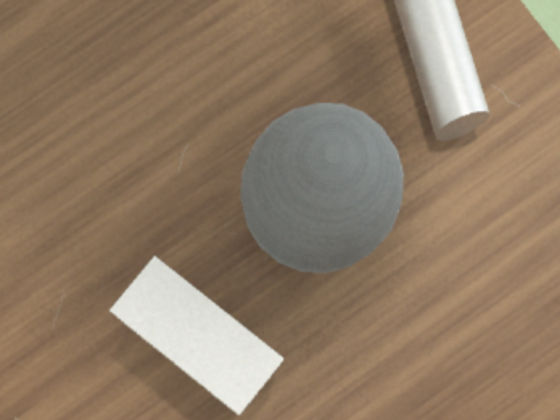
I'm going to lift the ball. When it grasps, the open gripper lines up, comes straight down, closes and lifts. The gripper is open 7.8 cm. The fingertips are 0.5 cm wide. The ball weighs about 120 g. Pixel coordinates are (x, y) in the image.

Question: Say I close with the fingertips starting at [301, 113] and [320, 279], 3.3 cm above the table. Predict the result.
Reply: It's held firmly, and lifts cleanly.
